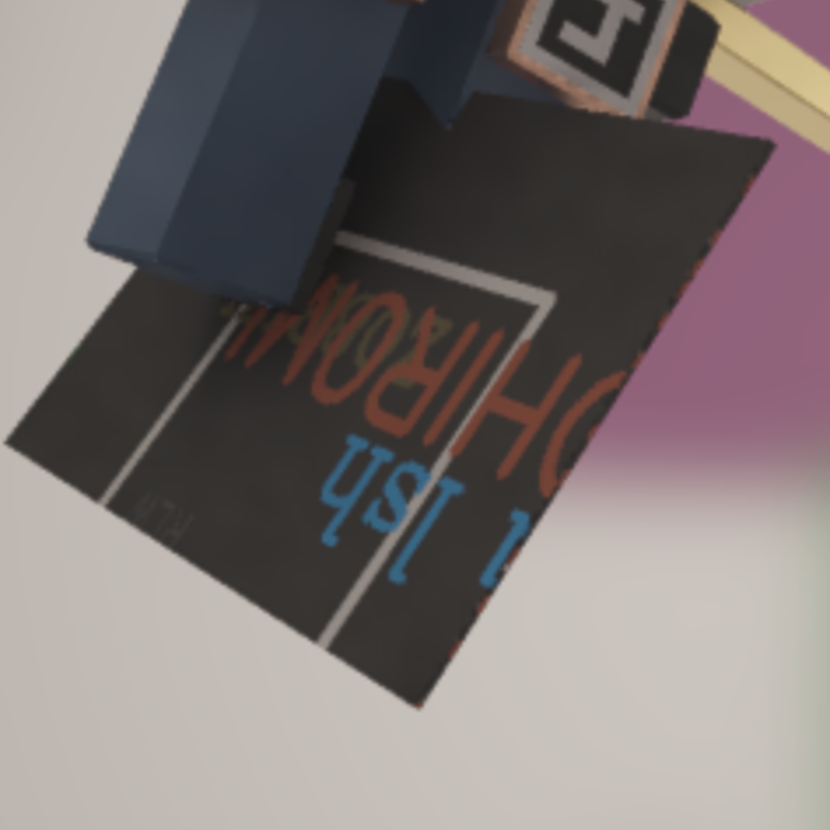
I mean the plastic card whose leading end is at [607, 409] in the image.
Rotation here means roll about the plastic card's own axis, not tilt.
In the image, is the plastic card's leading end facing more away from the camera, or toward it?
toward

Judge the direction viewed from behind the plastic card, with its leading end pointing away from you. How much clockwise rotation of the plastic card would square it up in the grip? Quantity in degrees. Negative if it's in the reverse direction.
+13

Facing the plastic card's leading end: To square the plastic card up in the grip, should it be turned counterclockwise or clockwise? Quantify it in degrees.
13° counterclockwise
